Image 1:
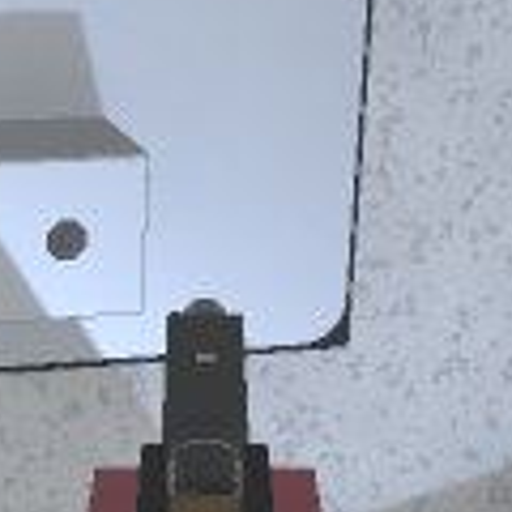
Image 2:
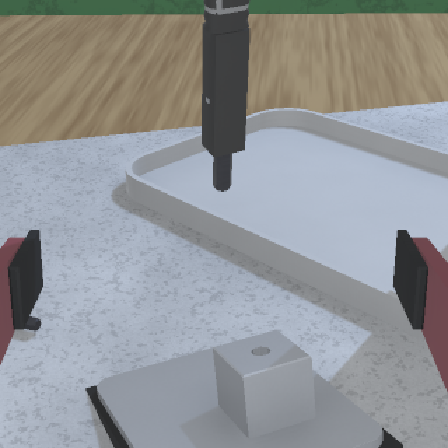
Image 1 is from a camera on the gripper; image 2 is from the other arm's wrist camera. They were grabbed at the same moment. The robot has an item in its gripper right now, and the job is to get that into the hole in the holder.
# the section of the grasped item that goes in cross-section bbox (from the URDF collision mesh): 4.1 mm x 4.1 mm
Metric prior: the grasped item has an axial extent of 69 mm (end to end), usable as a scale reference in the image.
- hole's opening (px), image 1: (66, 240)
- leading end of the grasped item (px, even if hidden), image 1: (204, 317)
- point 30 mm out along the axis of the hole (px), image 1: (151, 328)
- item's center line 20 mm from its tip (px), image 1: (204, 388)
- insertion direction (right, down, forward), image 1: [-0.33, -0.35, 0.88]
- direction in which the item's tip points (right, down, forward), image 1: [0.00, -0.33, 0.94]
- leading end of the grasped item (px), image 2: (222, 187)
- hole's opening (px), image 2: (260, 351)
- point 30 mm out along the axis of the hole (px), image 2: (250, 238)
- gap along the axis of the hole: 44 mm
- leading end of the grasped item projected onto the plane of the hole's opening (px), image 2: (238, 356)
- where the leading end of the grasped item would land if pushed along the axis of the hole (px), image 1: (71, 188)
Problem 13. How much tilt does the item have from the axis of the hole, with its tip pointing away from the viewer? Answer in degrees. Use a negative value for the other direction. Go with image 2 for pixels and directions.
19
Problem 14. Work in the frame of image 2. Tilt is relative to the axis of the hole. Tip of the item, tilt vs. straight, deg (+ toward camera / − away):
-19°
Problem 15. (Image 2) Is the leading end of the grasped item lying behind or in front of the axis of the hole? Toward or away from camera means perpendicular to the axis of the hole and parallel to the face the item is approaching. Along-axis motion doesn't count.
in front
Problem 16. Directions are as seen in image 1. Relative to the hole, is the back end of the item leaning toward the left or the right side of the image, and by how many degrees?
Toward the left side, 19 degrees
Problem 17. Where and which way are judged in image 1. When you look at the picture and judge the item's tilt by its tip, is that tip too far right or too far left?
The tip is too far right.
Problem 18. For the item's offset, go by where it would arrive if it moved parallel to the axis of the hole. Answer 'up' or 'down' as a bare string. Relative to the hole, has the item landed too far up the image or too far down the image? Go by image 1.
up
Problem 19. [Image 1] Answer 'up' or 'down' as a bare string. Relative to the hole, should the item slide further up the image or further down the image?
down
